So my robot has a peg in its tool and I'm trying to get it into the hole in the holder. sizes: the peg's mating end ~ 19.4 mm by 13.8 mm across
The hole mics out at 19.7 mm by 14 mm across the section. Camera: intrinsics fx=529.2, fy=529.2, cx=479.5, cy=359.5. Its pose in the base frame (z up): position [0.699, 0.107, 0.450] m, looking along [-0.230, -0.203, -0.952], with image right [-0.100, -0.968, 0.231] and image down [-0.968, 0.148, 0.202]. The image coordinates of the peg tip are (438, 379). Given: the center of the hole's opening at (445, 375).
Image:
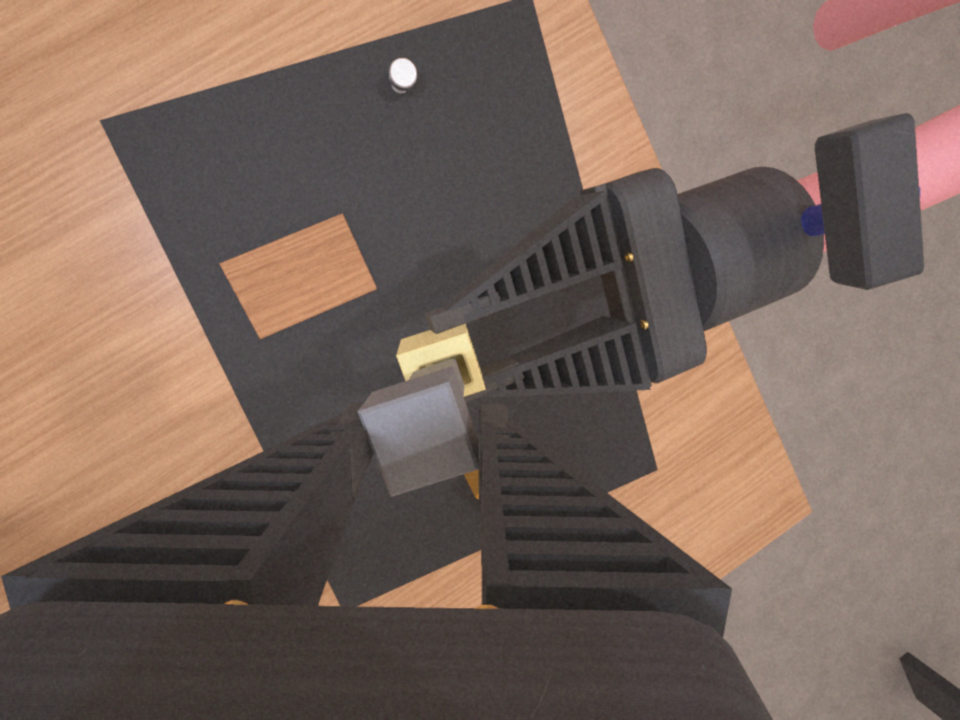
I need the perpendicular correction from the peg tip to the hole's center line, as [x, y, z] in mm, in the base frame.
[1.0, -3.0, 0.5]

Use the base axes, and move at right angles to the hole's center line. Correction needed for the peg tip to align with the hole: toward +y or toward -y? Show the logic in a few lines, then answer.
Move to the right ≈ 2.9 mm, along [-0.10, -0.98, 0.16]
Move further from the camera ≈ -1.3 mm, along [-0.99, 0.09, -0.06]
y: 2.9 × -0.98 + -1.3 × 0.09 = -3.0 mm
So: -y

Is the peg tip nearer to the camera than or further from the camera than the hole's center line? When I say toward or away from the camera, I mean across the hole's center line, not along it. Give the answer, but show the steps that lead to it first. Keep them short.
Tip at (438, 379), hole at (445, 375)
Gap along the axis ≈ 1.5 mm
Pushed straight in, it lands at (438, 378)
Its miss has a component of 2.9 px further from the camera
Scale that way ≈ 2.24 px/mm
Offset = 2.9 / 2.24 = 1.3 mm
So: Further

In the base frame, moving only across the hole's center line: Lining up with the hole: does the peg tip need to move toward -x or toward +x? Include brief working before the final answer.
Move to the right ≈ 2.9 mm, along [-0.10, -0.98, 0.16]
Move further from the camera ≈ -1.3 mm, along [-0.99, 0.09, -0.06]
x: 2.9 × -0.1 + -1.3 × -0.99 = 1.0 mm
So: +x

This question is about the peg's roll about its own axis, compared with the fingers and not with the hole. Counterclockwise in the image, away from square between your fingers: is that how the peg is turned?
Yes

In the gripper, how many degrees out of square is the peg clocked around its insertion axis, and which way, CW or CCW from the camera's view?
20° CCW

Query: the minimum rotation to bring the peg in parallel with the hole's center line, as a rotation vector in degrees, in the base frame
[4, -5, 1]

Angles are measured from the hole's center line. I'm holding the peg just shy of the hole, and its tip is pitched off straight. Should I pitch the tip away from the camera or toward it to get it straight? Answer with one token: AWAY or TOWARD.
TOWARD

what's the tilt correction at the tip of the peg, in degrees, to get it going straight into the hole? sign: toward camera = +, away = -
+4°

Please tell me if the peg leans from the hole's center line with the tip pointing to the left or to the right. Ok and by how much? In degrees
Right, 4 degrees

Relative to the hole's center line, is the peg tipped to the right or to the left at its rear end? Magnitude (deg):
Left, 4 degrees

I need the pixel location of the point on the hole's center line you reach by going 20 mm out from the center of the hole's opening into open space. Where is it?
(446, 390)

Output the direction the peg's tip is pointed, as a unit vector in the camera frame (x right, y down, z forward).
[0.00, -0.19, 0.98]

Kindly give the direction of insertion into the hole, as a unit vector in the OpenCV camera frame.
[-0.07, -0.27, 0.96]

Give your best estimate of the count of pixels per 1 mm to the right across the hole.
2.4
